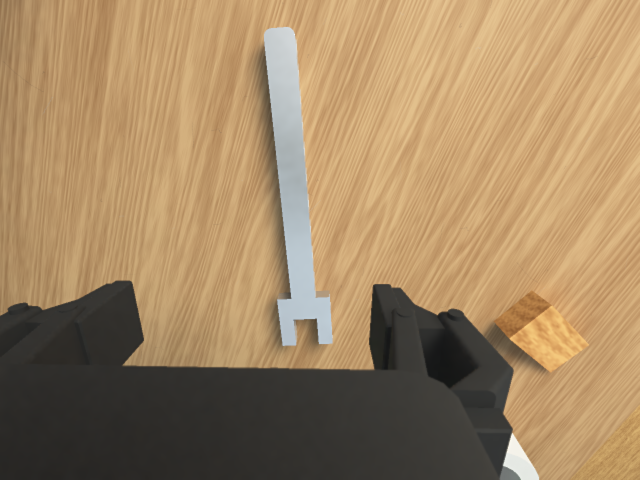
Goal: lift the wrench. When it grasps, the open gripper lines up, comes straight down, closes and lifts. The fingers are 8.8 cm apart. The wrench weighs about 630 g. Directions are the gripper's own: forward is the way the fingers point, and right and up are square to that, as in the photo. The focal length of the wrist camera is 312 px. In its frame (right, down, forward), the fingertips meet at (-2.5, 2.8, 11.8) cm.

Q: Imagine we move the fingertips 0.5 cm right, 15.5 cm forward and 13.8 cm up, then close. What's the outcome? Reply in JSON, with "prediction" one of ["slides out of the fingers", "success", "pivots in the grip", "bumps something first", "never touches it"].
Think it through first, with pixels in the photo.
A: Open fingertips: (233, 23) and (358, 24)
Their height above the table: 0.4 cm
Way in: clear.
The fingers overlap it by 0.9 cm from their tips.
Width at the pads: 2.0 cm
Once gripped, the pads press on it head-on.
Weight: about 630 g
Center of mass: (297, 223), 13.9 cm horizontally from the middle of where it's gripped
That's more twist than the pads can resist.
Answer: {"prediction": "pivots in the grip"}

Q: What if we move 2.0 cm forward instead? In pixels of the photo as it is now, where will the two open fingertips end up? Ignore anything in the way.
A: (165, 286) and (364, 289)

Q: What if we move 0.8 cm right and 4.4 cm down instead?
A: (177, 402) and (384, 405)

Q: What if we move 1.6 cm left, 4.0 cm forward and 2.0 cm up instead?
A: (145, 229) and (328, 231)

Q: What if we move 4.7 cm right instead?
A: (262, 313) and (495, 316)

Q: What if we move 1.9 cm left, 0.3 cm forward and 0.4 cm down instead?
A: (98, 316) and (320, 319)

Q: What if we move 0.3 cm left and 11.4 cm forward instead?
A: (223, 227) and (345, 228)

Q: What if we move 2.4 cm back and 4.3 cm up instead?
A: (57, 216) and (393, 220)

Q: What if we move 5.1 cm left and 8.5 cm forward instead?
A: (134, 239) and (272, 240)
